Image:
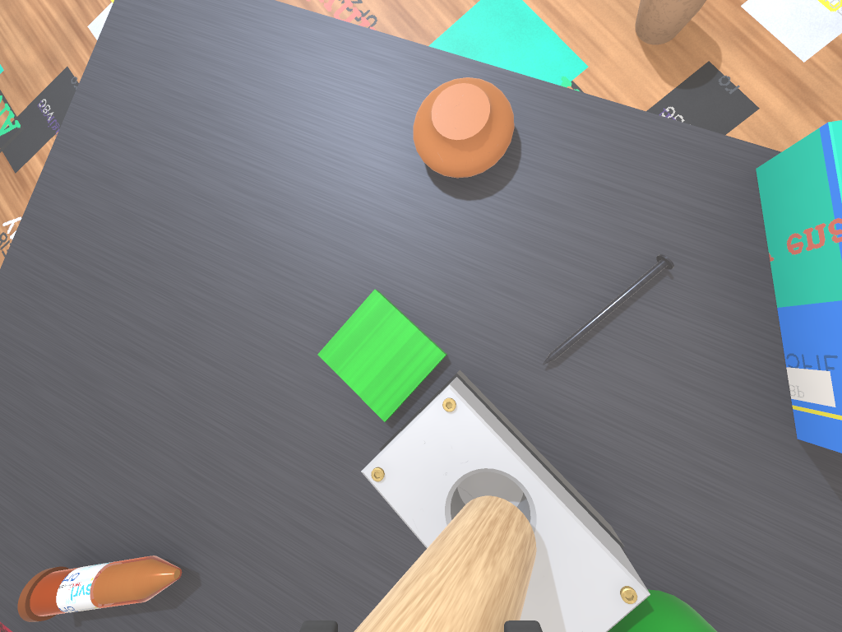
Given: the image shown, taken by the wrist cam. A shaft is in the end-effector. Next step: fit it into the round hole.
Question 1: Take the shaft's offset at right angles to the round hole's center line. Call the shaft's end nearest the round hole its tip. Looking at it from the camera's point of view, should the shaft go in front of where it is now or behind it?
front
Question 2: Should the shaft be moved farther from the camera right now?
No
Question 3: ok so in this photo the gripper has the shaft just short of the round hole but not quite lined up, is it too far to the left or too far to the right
too far to the right
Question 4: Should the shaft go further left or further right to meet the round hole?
left
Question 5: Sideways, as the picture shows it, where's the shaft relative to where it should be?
Too far right
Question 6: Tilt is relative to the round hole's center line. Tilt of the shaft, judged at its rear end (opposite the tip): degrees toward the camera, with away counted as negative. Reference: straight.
4°
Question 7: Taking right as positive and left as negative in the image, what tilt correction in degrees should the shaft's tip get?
-13°
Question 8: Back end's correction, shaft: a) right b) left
a
